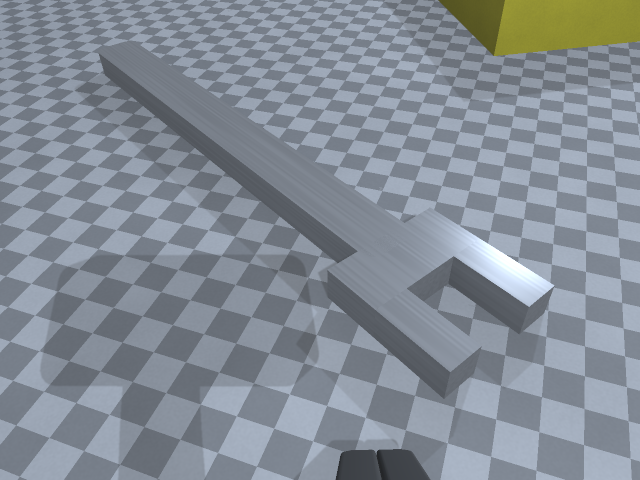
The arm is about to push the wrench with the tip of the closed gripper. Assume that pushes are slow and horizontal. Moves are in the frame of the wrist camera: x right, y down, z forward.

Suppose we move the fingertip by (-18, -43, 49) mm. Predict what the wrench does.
It slides along with almost no turn.
